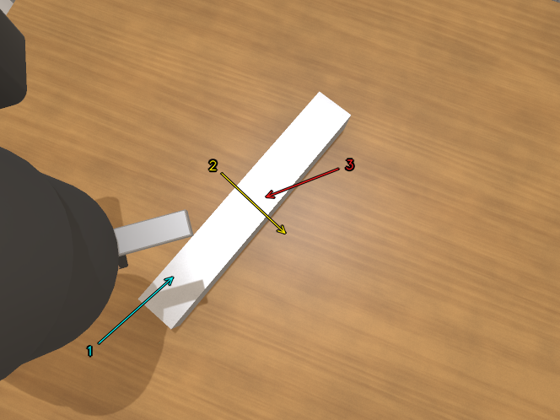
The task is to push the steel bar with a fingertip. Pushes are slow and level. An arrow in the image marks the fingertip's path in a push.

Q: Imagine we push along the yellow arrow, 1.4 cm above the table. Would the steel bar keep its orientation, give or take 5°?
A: No.
